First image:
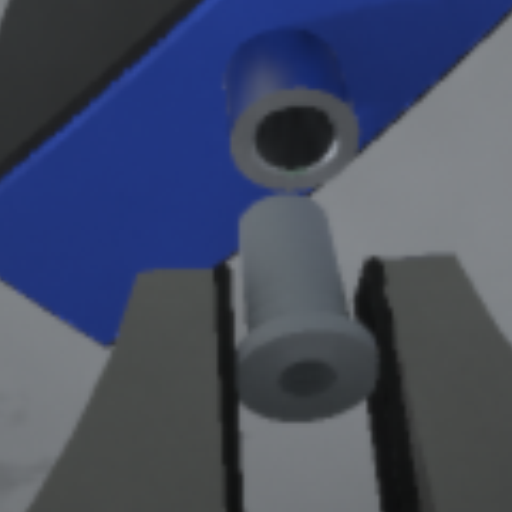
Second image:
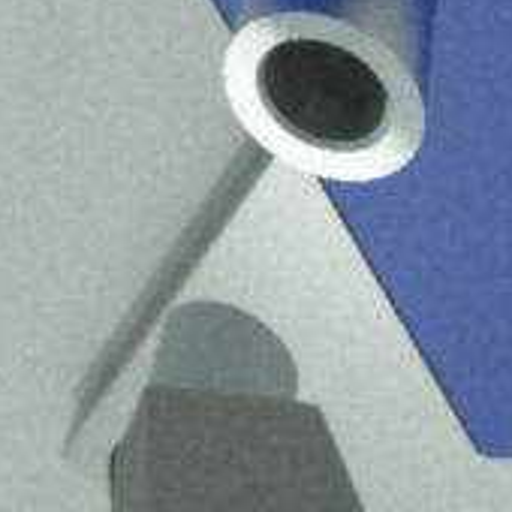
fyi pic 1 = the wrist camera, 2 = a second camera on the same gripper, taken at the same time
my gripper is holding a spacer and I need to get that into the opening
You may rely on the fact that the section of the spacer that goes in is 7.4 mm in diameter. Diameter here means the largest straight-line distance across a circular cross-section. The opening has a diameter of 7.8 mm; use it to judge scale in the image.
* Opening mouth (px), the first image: [295, 141]
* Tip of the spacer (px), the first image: [283, 227]
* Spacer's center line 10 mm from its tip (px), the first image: [295, 304]
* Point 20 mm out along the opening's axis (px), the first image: [320, 267]
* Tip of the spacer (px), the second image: [228, 356]
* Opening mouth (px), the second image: [322, 96]
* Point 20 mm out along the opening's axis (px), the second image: [259, 414]
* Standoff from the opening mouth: 16 mm
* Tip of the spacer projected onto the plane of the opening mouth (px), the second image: [284, 112]
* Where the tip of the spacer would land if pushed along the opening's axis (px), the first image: [267, 128]
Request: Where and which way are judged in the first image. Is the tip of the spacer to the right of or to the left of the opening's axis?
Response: Left
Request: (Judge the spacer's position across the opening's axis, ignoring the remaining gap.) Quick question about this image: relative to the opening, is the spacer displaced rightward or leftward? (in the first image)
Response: It's displaced leftward.
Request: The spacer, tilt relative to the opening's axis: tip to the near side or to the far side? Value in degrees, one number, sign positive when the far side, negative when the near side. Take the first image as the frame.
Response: 0
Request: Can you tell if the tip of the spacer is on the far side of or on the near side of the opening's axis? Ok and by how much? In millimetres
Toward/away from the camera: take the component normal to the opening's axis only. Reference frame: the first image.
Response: Near side, 2 mm
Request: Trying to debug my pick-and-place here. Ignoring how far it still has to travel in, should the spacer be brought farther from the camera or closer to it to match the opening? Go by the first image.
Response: Farther
